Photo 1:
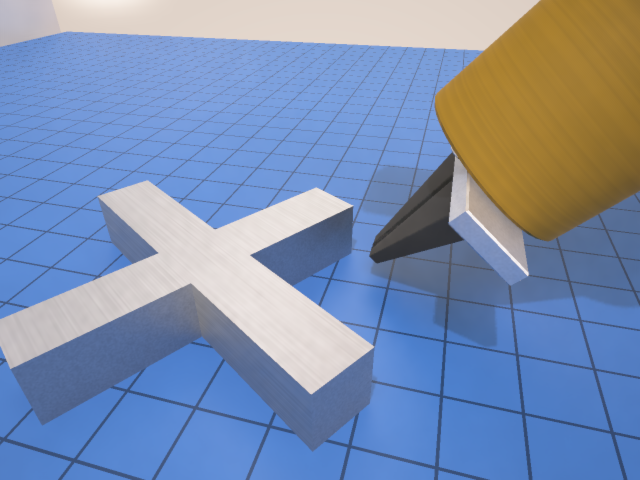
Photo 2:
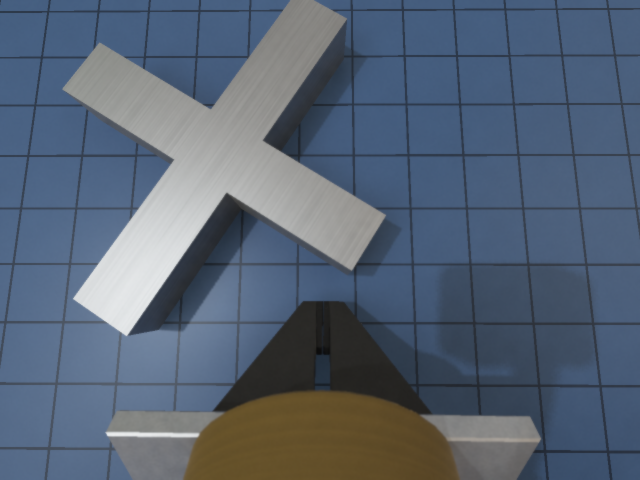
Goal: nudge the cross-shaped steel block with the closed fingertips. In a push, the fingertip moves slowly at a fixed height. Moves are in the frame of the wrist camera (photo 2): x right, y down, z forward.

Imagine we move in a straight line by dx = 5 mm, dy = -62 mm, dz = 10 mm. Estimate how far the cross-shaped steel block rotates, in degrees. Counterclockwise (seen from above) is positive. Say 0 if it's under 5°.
36
